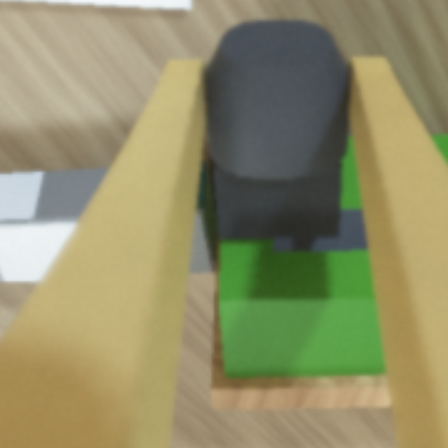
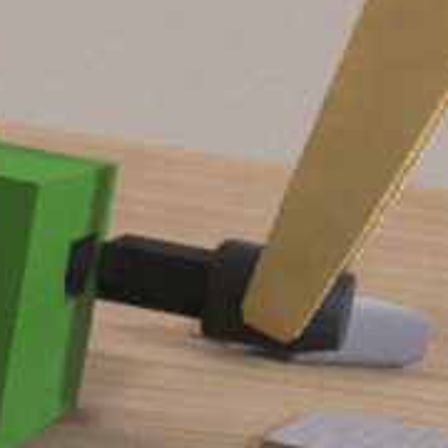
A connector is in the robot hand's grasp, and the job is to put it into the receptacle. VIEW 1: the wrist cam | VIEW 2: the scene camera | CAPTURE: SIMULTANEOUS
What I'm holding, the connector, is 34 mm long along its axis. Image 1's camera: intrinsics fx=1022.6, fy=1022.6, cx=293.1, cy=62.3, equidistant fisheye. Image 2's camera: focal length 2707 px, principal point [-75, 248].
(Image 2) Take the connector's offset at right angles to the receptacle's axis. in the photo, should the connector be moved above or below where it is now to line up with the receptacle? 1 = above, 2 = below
2
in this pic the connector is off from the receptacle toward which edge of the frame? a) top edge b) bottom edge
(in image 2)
a
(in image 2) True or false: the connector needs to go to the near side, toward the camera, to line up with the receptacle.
True
